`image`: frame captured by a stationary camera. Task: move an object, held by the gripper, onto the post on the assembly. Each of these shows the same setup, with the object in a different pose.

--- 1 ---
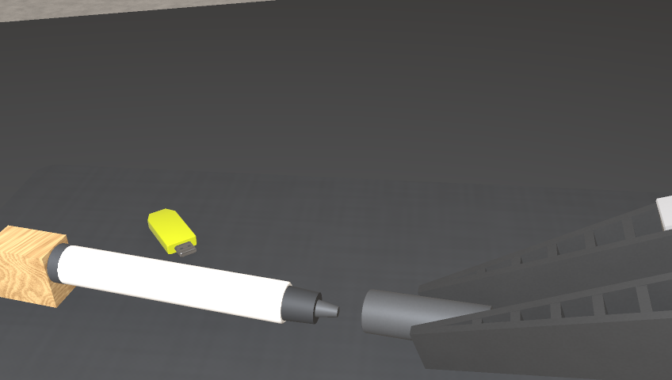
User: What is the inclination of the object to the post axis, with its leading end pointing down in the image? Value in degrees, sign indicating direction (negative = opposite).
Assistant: 1

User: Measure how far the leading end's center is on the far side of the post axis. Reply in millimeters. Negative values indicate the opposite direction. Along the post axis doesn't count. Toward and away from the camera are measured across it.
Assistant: 0.6

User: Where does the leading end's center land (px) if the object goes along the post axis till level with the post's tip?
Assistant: (339, 305)

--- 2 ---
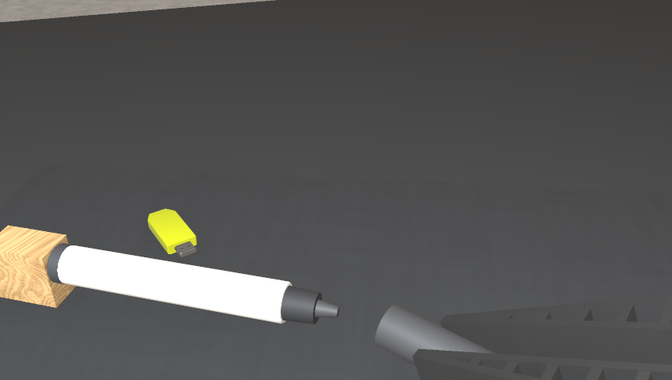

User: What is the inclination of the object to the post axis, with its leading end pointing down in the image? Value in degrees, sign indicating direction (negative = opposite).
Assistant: -16

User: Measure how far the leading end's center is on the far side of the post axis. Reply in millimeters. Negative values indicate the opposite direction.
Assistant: -2.7

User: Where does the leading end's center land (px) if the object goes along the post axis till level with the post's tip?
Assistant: (336, 316)

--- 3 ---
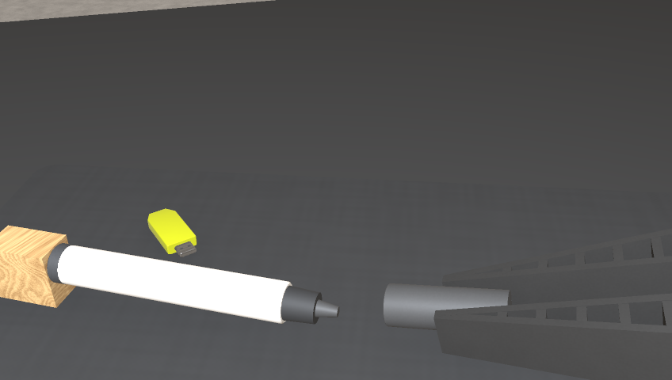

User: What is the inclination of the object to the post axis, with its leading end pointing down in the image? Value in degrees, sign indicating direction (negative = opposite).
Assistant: 6

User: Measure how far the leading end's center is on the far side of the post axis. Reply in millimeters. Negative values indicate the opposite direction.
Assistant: 7.8

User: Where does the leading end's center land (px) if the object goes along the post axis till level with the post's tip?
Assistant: (344, 297)

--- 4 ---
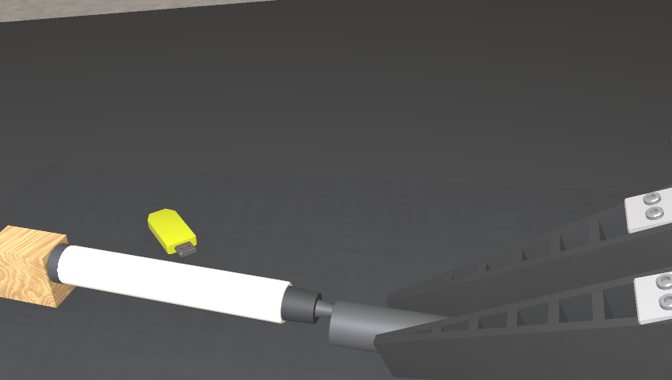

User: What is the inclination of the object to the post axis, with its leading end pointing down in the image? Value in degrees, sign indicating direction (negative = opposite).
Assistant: 1

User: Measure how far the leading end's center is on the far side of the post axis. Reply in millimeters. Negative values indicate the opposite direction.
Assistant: -9.5

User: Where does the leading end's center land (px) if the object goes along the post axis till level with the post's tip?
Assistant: (331, 322)

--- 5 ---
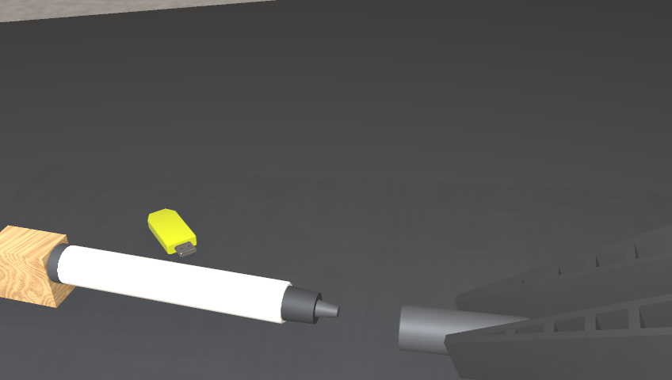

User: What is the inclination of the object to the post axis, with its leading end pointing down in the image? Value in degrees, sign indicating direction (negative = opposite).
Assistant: 4

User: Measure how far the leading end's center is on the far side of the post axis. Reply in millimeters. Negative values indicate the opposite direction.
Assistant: -1.7

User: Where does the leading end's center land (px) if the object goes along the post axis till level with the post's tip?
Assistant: (336, 316)
